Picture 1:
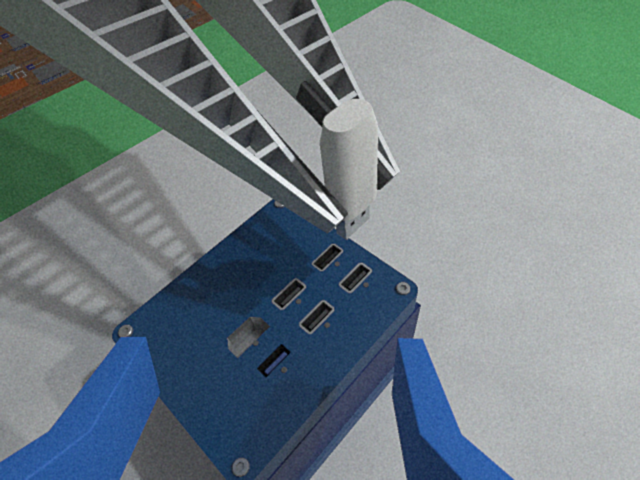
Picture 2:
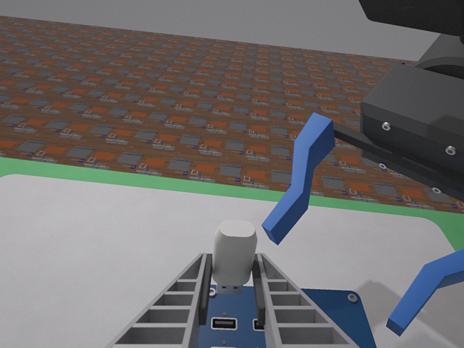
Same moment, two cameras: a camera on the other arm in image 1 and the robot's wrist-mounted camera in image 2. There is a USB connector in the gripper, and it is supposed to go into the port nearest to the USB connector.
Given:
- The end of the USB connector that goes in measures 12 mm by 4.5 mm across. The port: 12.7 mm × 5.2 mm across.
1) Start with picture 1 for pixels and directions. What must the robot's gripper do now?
It's lined up and straight, so slide it straight in.
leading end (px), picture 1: (353, 225)
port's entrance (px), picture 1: (355, 277)
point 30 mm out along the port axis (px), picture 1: (353, 232)
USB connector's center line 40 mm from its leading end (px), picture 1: (348, 128)
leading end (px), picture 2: (228, 289)
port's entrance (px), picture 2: (224, 323)
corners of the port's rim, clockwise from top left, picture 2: (212, 318), (235, 319), (236, 328), (212, 328)
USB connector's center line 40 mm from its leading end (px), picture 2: (236, 235)
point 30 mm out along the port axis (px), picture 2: (228, 293)
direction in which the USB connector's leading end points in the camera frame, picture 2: [-0.08, 0.77, 0.64]
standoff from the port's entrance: 33.6 mm
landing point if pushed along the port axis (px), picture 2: (224, 323)
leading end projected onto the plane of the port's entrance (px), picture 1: (355, 277)
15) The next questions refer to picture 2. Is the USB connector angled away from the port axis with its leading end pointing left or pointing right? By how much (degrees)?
0 deg
